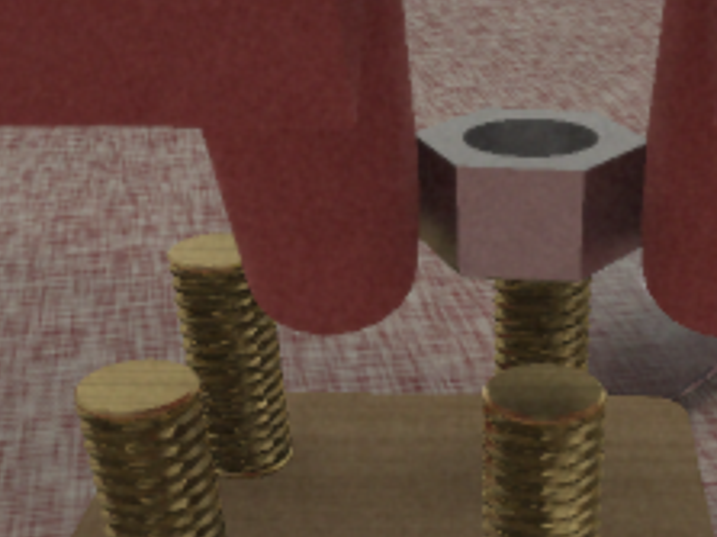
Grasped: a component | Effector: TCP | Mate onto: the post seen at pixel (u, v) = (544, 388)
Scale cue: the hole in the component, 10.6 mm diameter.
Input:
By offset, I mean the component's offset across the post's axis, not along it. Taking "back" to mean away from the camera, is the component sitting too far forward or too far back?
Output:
too far back
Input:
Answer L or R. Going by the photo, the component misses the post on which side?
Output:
L
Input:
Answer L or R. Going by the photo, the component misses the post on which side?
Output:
L
